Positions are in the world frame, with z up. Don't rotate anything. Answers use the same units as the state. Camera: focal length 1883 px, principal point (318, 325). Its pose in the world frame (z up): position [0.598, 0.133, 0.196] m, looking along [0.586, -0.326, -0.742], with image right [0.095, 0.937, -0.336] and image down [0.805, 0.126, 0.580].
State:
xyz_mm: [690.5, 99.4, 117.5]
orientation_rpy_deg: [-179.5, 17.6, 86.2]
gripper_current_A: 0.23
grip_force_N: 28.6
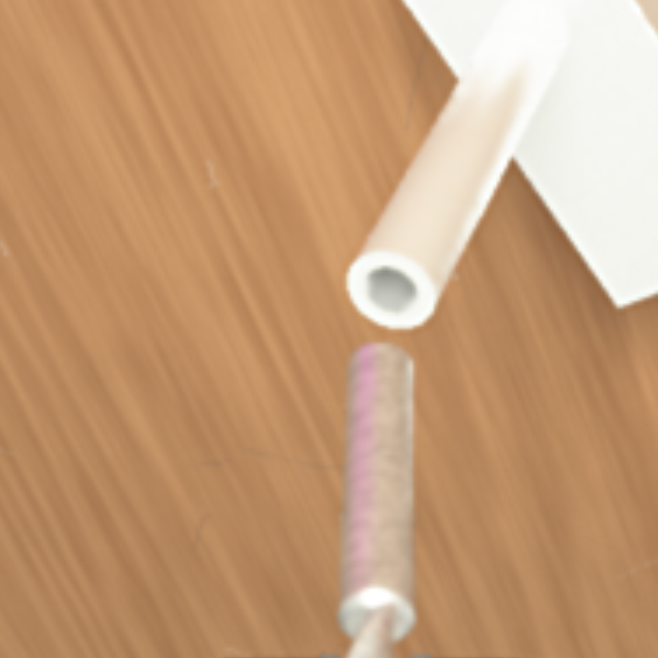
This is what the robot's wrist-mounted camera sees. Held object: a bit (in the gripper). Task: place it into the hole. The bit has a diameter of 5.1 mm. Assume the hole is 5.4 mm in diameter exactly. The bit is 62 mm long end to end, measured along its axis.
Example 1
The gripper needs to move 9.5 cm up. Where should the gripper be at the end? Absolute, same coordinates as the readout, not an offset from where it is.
[690.5, 99.4, 212.5]
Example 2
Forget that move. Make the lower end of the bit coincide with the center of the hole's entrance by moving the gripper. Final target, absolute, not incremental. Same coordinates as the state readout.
[700.5, 92.1, 94.4]
